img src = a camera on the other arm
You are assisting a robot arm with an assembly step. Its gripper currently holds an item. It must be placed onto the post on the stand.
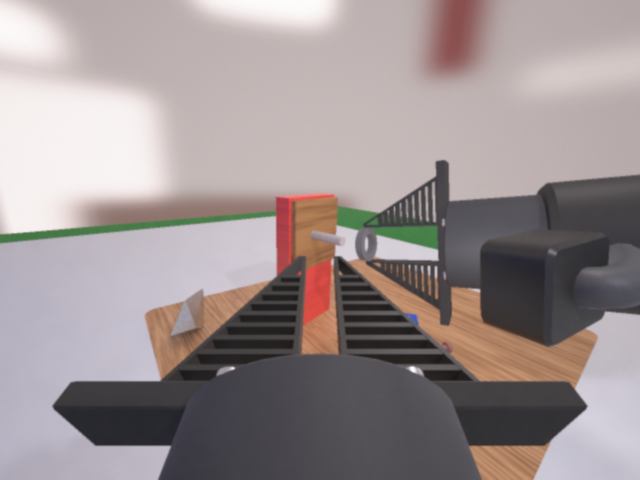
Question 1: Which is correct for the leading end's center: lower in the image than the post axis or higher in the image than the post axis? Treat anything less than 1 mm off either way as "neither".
Higher
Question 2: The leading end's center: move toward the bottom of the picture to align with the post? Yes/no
Yes
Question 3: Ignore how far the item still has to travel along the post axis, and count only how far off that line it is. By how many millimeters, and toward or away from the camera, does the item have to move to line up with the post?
5 mm toward the camera.
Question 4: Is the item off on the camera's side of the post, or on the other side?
the other side
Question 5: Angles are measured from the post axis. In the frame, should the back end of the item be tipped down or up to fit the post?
down
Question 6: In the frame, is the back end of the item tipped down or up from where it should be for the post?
up
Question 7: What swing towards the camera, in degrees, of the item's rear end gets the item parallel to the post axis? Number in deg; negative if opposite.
-3
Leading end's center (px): (363, 243)
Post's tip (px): (342, 241)
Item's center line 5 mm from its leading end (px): (368, 244)
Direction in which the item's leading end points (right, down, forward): [-0.78, -0.02, 0.62]
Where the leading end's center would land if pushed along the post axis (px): (346, 240)
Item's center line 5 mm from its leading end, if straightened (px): (368, 245)
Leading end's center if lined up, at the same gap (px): (360, 245)
